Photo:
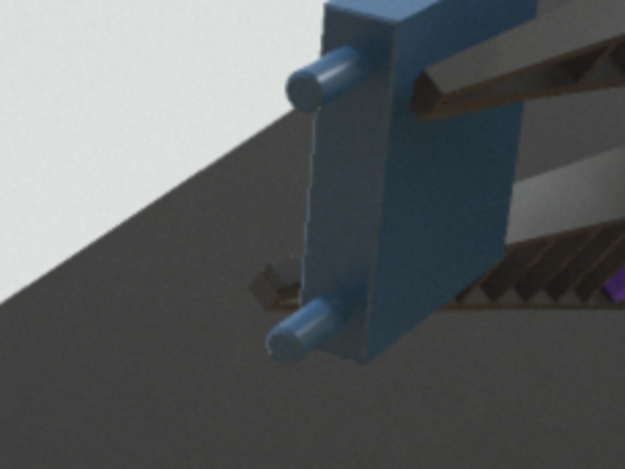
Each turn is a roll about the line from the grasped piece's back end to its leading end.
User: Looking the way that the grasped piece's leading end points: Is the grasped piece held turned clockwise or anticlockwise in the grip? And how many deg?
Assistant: Clockwise, 32°
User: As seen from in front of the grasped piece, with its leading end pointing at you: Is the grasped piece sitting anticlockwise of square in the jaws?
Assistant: Yes
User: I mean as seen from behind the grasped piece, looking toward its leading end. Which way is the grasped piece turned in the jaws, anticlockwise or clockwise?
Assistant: Clockwise
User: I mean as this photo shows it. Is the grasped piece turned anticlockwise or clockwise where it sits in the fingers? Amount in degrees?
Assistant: Anticlockwise, 32°
